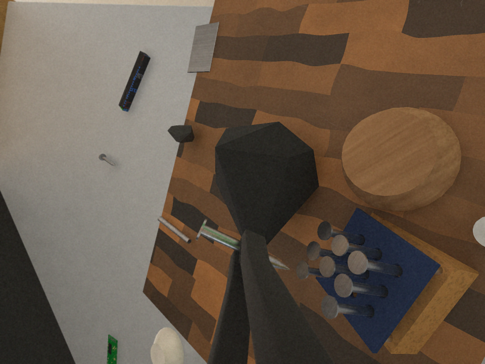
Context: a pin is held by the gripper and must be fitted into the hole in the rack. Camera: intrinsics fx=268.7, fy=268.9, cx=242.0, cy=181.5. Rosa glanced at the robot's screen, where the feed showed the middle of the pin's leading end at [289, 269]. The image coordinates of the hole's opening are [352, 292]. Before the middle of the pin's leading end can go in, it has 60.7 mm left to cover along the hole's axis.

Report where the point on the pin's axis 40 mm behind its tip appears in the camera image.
[211, 233]

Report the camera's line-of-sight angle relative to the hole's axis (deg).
41°

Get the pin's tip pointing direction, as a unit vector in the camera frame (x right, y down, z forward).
[0.90, 0.43, 0.05]

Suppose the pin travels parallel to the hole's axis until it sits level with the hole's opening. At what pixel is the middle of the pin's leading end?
[375, 284]

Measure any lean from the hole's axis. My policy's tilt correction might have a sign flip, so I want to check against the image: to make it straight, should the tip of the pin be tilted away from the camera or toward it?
The tip should be tilted away from the camera.

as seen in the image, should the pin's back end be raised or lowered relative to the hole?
it should be lowered.

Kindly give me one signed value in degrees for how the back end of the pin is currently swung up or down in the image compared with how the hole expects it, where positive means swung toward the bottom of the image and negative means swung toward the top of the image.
-15°

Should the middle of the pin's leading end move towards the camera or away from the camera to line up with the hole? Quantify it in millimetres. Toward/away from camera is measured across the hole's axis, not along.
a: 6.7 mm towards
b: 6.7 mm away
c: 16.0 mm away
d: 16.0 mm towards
c

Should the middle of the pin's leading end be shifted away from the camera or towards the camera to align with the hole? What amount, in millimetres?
Away, 16.0 mm
